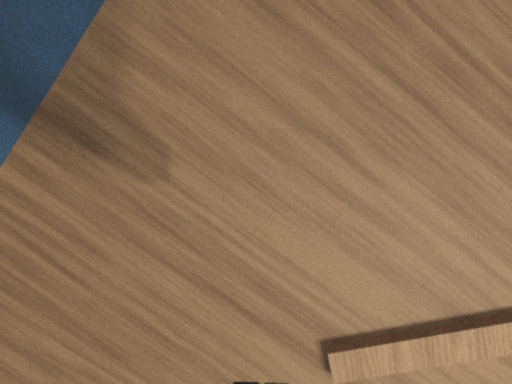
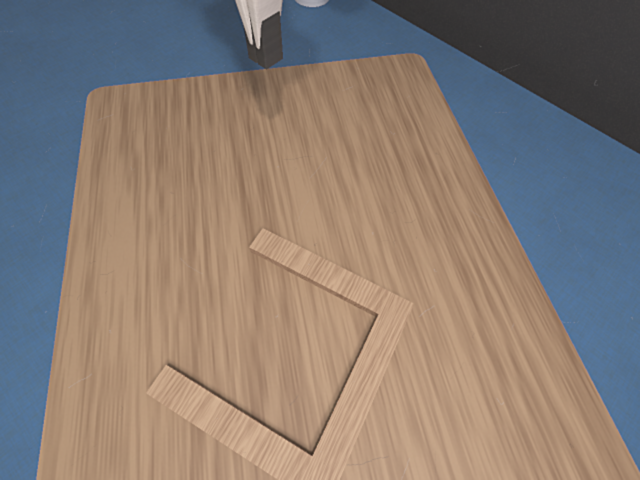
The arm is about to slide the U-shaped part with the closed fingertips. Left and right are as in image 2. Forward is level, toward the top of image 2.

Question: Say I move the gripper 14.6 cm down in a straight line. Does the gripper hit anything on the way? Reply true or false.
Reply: true
